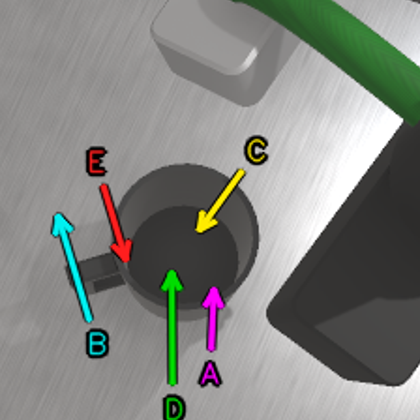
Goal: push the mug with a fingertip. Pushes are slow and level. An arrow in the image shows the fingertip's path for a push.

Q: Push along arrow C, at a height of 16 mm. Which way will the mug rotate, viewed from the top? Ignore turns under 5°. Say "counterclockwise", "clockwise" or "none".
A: none
